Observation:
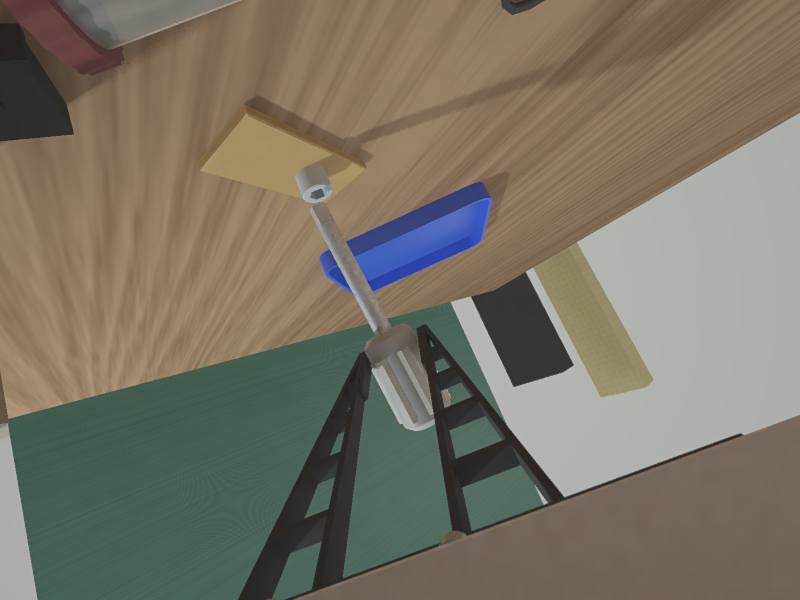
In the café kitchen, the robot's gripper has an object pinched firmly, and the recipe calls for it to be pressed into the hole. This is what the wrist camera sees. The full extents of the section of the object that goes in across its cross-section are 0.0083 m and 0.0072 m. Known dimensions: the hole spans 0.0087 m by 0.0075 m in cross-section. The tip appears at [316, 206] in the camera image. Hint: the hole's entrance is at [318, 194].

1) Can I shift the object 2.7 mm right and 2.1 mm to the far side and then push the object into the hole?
Not yet. Tilt the object's back end 6 deg left and 9 deg to the near side, pivoting on its tip. Then make that move, and slide it straight in.
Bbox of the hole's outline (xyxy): [310, 188, 326, 199]
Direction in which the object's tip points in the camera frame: [-0.47, -0.88, 0.04]
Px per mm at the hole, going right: 2.1
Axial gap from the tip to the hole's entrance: 6.7 mm
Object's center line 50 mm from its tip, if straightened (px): [355, 303]
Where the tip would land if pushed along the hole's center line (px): [312, 193]
